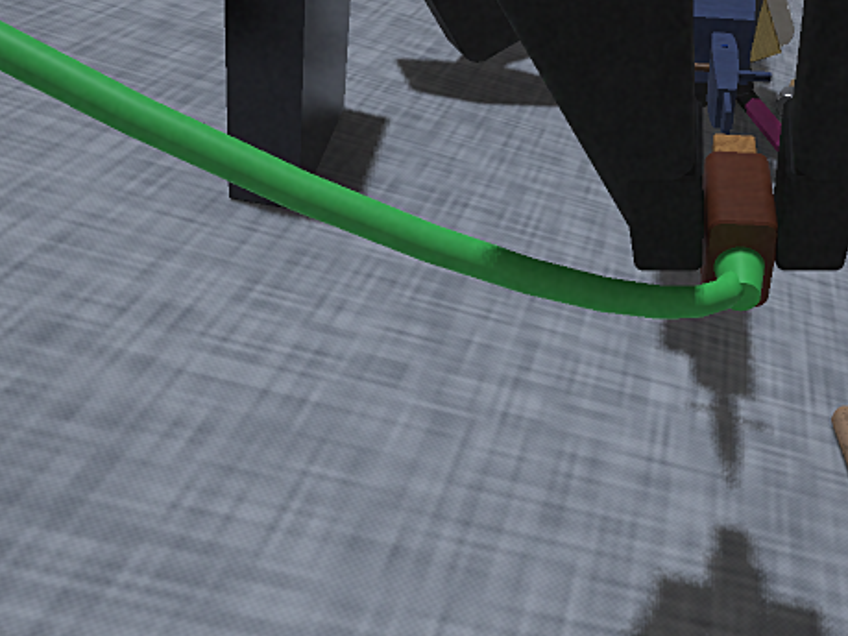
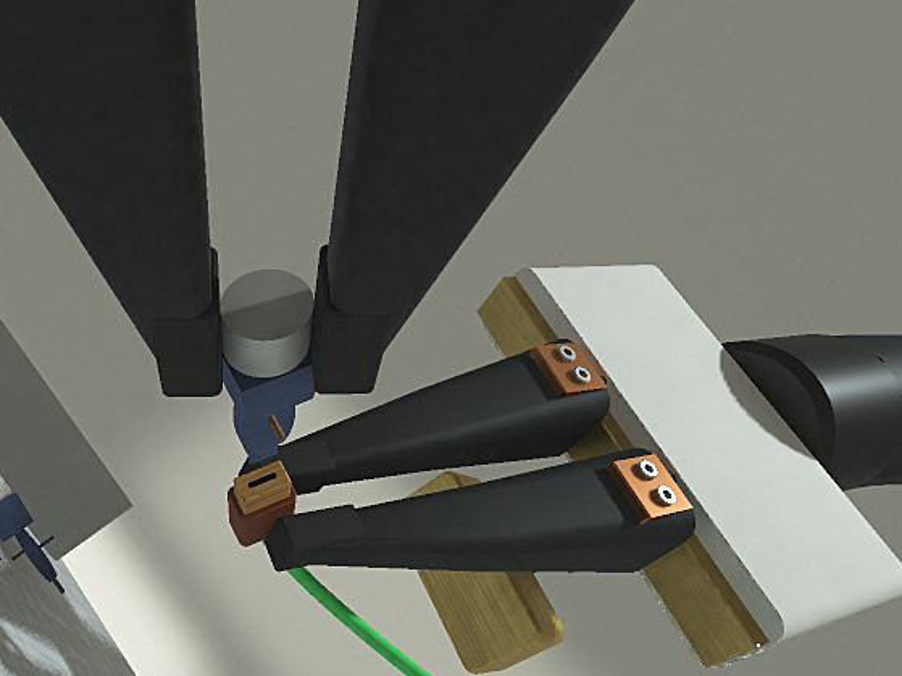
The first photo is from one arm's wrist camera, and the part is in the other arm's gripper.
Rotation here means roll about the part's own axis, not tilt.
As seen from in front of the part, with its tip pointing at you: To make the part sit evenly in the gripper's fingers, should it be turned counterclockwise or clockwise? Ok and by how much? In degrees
counterclockwise, 23 degrees
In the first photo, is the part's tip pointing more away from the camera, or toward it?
toward
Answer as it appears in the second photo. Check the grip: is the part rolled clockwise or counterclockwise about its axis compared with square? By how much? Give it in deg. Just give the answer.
counterclockwise, 23 degrees
